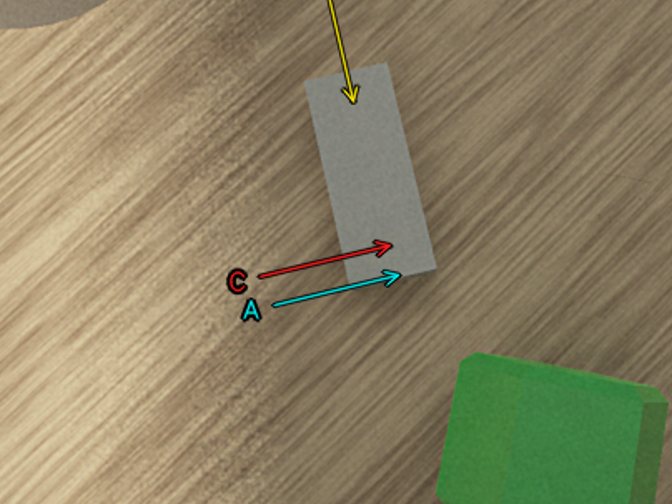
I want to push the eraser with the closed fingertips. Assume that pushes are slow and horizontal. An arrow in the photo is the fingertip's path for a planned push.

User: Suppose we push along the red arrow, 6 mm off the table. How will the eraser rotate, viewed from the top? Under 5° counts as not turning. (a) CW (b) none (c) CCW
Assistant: c
